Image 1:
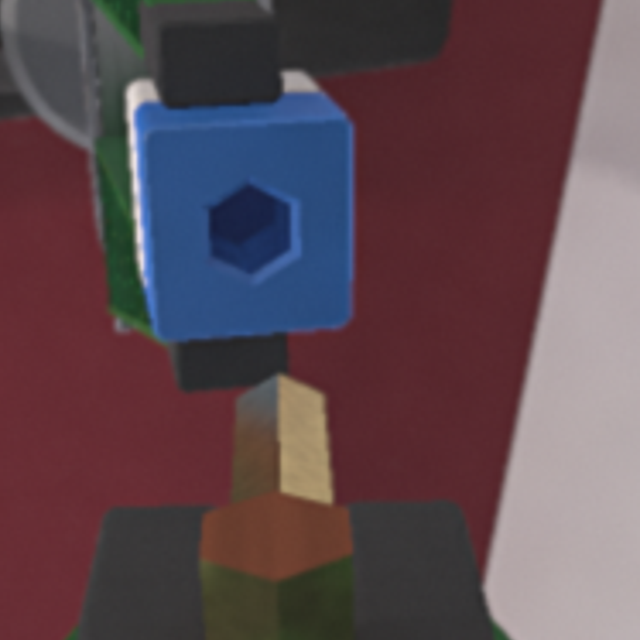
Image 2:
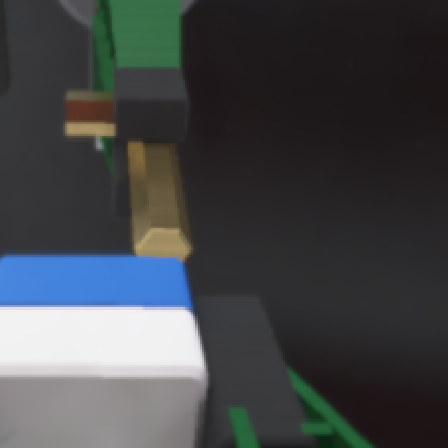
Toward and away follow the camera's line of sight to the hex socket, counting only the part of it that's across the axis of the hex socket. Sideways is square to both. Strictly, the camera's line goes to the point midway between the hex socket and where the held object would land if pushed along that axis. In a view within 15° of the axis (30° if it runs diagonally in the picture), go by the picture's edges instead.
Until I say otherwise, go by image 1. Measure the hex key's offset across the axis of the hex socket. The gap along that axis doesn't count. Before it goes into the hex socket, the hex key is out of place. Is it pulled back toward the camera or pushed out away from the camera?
Pushed out
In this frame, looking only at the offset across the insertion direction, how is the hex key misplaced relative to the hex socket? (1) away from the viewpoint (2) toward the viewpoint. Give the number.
1
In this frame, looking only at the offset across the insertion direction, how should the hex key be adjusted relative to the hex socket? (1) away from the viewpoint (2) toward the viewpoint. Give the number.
2
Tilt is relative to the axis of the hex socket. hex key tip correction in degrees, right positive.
-8.6
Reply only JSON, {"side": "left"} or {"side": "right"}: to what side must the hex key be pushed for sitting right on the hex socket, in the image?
{"side": "right"}
